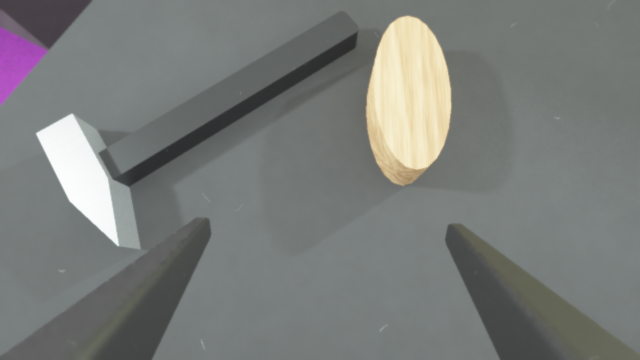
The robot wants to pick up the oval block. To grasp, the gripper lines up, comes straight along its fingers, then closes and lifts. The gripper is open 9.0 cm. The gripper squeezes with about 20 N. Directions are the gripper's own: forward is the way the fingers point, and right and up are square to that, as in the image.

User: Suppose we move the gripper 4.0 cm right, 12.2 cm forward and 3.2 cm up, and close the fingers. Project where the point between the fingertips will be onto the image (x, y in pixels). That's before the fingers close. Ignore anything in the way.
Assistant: (387, 94)

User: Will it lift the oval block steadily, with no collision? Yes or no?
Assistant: Yes

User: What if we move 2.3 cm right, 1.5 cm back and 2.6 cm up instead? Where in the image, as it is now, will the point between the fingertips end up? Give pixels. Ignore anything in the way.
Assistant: (403, 184)

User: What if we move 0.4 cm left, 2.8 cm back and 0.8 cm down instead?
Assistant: (314, 299)

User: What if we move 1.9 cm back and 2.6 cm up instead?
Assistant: (330, 190)

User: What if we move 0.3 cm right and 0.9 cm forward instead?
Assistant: (334, 218)

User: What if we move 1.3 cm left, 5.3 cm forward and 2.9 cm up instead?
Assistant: (302, 121)

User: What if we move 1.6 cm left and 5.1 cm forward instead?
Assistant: (296, 176)

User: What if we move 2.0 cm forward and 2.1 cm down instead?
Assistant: (326, 245)

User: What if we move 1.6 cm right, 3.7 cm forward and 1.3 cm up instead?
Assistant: (362, 164)
